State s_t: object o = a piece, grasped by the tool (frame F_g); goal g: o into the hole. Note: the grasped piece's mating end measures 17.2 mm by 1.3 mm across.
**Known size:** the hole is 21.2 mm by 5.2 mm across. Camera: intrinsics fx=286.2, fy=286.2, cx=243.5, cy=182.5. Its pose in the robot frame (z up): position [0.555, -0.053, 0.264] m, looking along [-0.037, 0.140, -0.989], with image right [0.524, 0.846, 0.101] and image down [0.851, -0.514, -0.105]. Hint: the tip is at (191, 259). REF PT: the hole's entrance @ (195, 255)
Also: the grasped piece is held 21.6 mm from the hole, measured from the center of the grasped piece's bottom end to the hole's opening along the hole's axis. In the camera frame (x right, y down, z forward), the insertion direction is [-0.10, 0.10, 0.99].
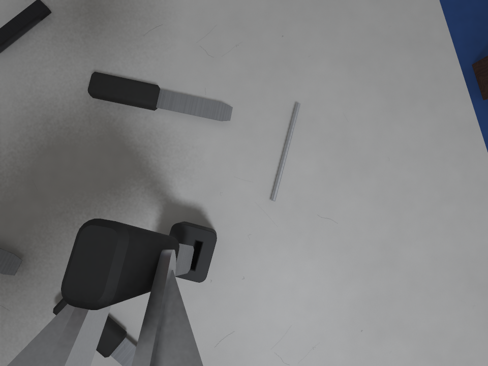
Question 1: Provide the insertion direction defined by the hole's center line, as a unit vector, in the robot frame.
[0.00, 0.00, -1.00]

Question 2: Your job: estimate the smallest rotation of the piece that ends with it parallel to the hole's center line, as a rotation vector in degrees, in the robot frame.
[-1, 11, 0]

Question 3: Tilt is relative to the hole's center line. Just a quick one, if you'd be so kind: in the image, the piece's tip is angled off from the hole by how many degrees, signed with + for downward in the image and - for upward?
+9°

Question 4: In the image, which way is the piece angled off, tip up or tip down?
Tip down

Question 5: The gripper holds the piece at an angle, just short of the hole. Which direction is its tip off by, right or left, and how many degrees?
Right, 7 degrees

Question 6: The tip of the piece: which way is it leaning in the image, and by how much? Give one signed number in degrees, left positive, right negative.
-7°

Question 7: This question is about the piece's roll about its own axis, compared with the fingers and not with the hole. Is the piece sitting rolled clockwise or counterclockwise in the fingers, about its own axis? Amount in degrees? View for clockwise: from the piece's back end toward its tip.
clockwise, 9°

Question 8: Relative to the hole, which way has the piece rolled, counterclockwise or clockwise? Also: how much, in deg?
counterclockwise, 5°

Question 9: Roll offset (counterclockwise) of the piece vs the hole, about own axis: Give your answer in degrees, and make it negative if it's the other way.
5

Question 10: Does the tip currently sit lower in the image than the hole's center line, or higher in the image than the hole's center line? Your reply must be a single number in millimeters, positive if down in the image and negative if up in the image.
-0.5

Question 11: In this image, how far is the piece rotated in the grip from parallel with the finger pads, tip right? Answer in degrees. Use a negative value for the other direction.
5

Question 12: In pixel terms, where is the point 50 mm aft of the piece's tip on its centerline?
(172, 259)

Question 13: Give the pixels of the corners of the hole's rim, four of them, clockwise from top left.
(195, 240), (202, 242), (194, 270), (187, 268)

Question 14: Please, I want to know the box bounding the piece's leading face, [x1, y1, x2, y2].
[189, 249, 194, 269]

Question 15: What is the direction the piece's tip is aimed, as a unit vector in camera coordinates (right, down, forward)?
[0.02, 0.25, 0.97]

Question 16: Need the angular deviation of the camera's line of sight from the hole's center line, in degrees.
9°

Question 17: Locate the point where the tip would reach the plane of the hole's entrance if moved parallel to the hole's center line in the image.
(193, 254)

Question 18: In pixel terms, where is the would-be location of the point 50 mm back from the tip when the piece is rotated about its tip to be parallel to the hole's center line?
(183, 275)
